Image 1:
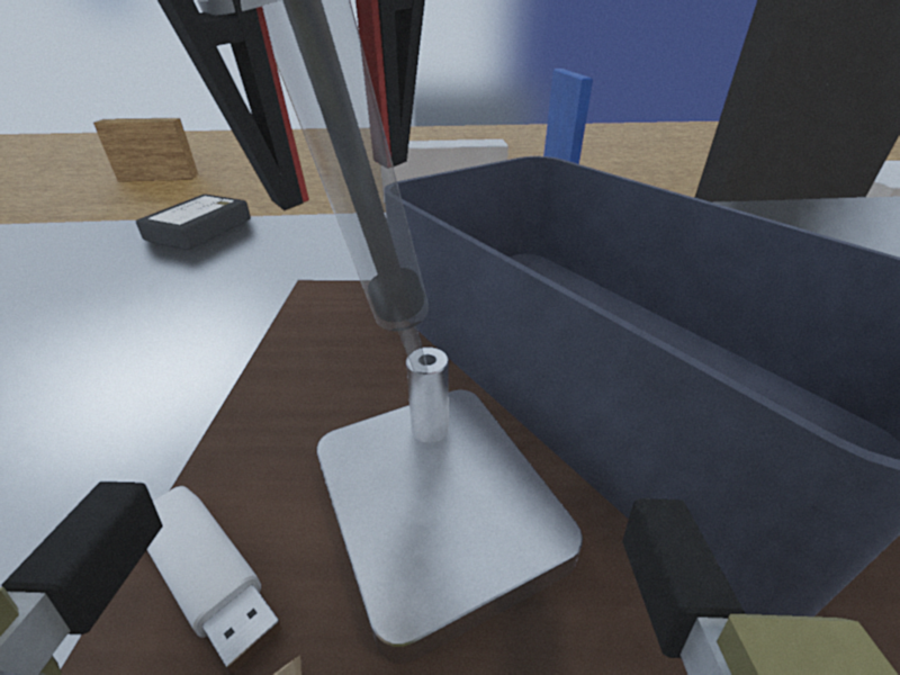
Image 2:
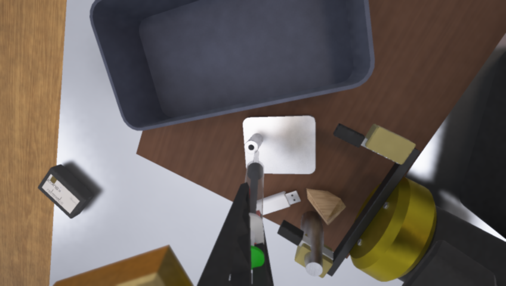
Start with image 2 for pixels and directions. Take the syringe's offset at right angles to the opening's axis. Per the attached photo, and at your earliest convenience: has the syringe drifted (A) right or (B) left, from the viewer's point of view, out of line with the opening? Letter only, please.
A

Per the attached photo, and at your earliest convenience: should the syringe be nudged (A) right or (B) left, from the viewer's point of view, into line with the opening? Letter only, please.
B

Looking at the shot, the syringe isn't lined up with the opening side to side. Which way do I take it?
Left

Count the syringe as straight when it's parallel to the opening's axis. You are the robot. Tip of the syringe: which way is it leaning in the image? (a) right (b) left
b

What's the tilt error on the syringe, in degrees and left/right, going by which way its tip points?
8° left

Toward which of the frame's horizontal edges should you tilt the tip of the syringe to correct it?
Toward the bottom edge

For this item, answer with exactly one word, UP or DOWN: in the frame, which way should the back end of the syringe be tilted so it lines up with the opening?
UP

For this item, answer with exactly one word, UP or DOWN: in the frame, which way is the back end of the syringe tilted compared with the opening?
DOWN

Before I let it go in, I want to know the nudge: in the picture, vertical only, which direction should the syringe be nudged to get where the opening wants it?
Up

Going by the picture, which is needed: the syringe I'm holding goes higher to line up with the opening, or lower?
higher
